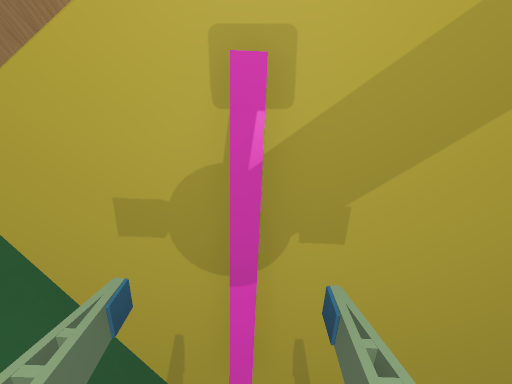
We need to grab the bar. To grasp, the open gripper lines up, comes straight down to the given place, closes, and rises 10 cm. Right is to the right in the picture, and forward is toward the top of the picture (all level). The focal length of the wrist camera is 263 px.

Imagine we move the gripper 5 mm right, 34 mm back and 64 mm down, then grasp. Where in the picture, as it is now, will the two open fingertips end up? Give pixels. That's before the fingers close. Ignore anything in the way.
(187, 267) and (305, 271)

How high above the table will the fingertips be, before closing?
23 mm

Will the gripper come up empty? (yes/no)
yes

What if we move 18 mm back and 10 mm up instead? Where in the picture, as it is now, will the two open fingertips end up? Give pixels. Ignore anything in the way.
(127, 344) and (325, 352)

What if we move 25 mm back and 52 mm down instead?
(173, 266) and (301, 271)

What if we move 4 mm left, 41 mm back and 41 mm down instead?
(164, 298) and (296, 303)

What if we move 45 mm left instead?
(29, 292) and (222, 299)
